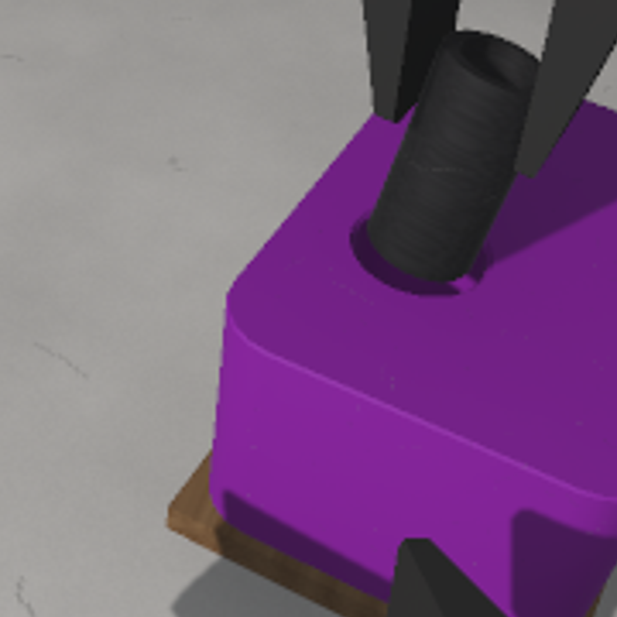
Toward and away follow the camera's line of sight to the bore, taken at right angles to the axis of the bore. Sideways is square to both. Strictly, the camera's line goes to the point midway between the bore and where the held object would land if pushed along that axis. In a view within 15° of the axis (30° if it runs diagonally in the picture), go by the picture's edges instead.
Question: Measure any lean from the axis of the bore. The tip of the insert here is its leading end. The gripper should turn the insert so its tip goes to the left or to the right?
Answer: So the tip goes to the right.
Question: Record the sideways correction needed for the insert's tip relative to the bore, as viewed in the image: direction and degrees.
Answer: Right, 10.2°
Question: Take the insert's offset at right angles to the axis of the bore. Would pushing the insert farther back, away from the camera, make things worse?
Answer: No
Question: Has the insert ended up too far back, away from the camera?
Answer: No
